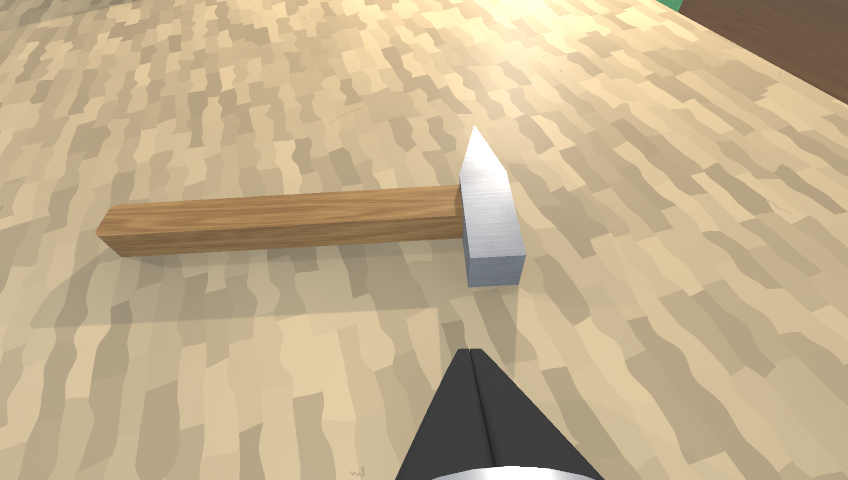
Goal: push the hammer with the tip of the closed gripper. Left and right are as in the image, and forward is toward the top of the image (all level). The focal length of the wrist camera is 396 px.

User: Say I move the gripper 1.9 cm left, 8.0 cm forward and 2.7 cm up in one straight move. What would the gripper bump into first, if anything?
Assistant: Nothing

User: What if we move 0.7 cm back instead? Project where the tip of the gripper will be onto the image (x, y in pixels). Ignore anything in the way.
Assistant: (471, 382)

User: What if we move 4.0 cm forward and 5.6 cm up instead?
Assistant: (467, 180)

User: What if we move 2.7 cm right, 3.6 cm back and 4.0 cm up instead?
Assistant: (600, 448)

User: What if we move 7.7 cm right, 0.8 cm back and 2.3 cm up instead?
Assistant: (722, 356)

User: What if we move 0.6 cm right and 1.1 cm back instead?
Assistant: (487, 394)

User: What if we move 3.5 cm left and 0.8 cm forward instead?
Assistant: (378, 344)
